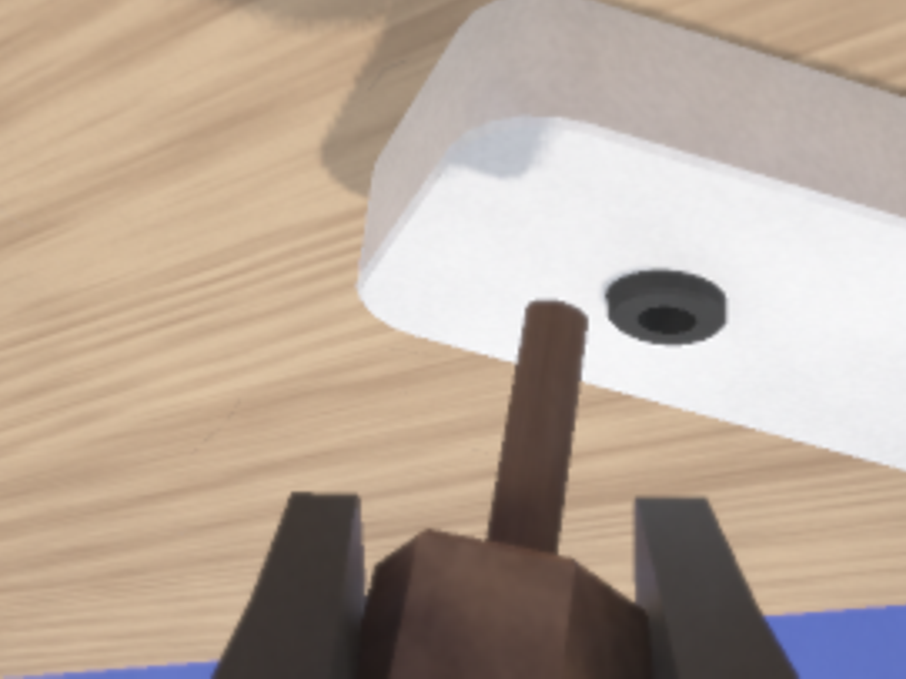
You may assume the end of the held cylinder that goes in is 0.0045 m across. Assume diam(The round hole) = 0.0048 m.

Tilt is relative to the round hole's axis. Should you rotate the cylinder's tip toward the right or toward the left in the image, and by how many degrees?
Toward the left, 7°

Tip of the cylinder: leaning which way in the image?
Right

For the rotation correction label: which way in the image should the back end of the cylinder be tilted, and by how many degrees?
Right, 7°

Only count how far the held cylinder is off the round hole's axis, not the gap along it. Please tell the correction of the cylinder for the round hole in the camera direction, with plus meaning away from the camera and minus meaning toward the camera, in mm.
+16.9 mm

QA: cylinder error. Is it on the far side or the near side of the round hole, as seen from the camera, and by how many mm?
Near side, 16.9 mm

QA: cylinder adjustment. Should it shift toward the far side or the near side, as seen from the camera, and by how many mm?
Far side, 16.9 mm

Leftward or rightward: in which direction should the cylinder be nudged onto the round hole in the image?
Rightward

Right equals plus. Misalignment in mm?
-8.2 mm
